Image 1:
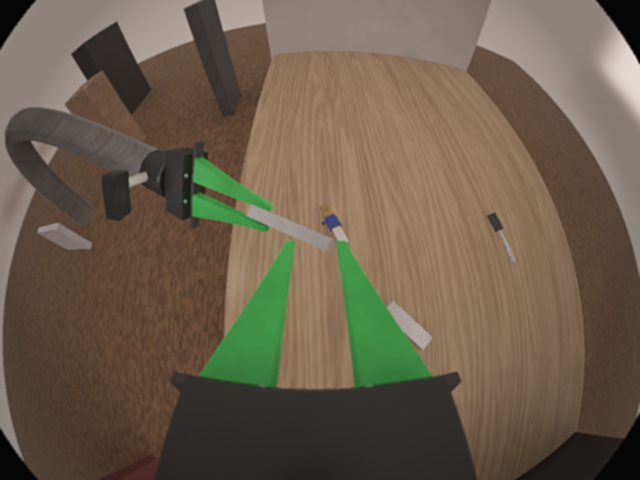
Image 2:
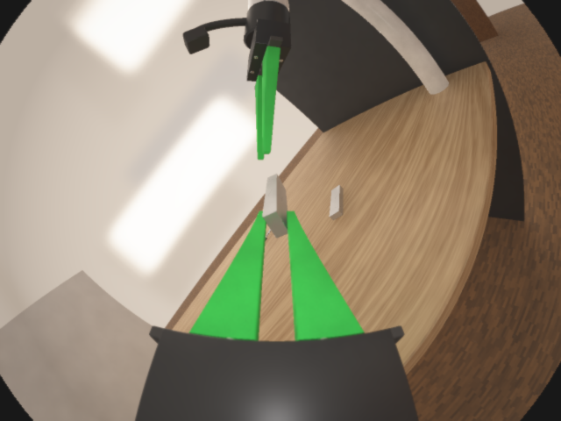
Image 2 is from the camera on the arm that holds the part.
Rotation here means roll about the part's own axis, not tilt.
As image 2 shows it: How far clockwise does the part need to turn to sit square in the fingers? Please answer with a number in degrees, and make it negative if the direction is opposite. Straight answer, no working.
27.3

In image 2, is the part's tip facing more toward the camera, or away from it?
Away
